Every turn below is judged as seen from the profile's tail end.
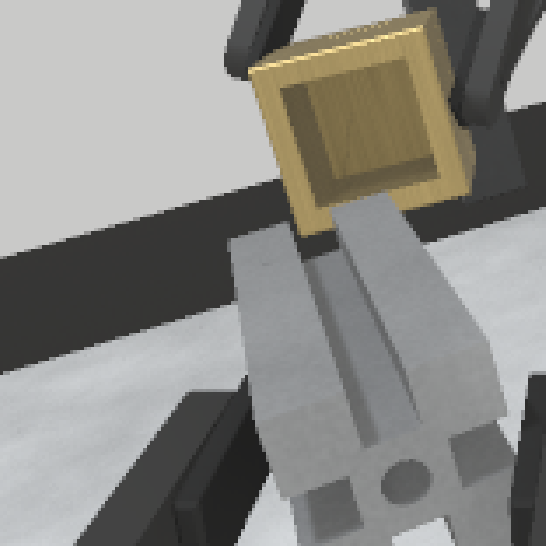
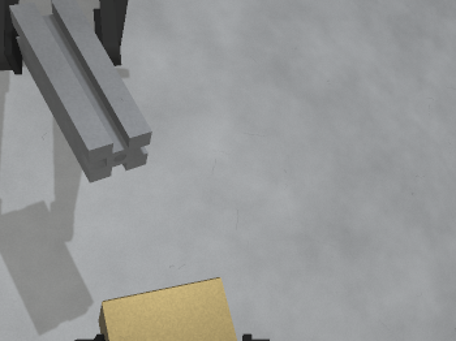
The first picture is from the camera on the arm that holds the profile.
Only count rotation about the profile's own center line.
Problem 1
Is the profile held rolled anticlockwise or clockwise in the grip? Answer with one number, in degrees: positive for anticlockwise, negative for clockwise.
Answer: 12
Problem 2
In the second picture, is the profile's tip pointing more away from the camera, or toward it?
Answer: Toward
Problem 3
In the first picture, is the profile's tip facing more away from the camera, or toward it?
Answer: Away
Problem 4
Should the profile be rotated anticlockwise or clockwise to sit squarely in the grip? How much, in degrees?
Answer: Clockwise, 12°
